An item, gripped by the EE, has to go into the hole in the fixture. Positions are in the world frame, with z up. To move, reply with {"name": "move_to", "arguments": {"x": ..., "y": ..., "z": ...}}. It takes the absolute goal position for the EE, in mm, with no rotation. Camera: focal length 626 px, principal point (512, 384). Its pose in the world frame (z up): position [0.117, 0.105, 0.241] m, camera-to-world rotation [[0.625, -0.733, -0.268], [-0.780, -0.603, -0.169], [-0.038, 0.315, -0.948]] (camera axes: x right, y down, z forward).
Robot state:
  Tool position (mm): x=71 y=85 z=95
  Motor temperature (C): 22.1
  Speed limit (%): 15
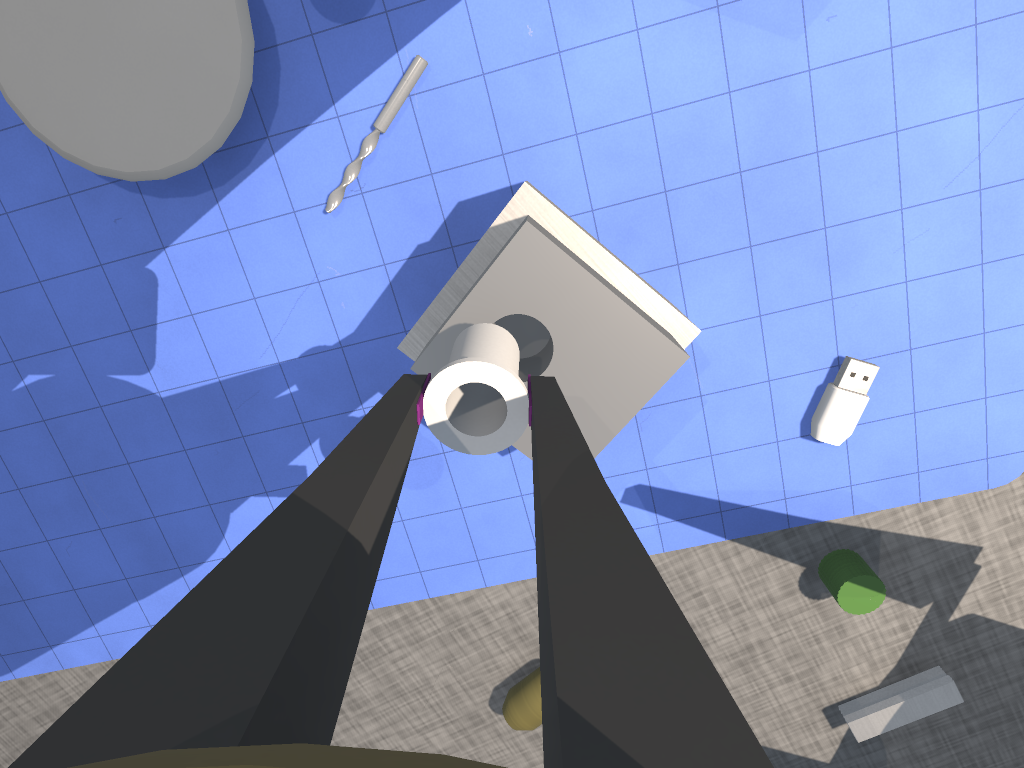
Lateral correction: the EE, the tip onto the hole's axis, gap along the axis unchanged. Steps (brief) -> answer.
Now at x=71 y=85 z=95
Move by x=5 y=-7 z=0
x: 71 + 5 = 76
y: 85 - 7 = 78
z: 95 + 0 = 95
Answer: {"name": "move_to", "arguments": {"x": 76, "y": 78, "z": 95}}
